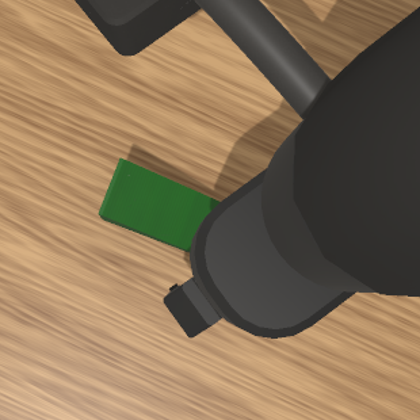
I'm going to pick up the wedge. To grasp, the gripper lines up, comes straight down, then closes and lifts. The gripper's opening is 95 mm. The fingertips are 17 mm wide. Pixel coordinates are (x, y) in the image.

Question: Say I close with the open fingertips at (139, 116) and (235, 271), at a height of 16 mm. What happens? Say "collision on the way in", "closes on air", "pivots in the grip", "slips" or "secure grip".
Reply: slips
